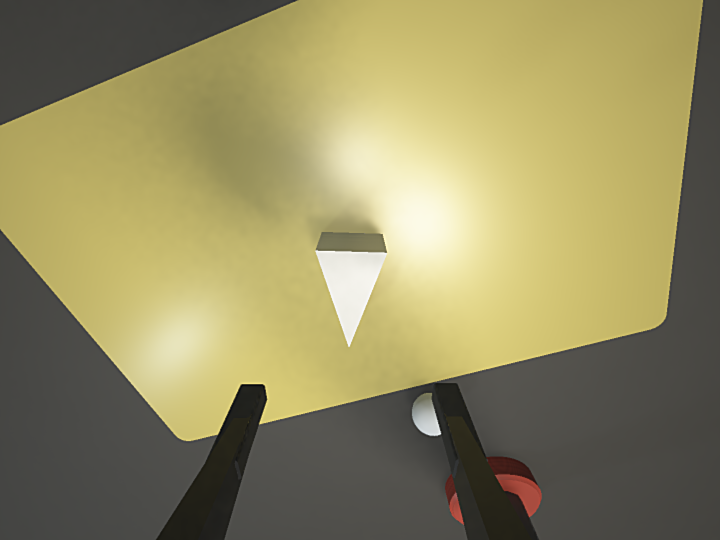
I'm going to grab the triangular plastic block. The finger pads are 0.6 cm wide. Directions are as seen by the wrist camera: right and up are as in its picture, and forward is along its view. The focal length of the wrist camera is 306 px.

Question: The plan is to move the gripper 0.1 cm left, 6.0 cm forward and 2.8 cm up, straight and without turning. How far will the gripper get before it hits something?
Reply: All the way
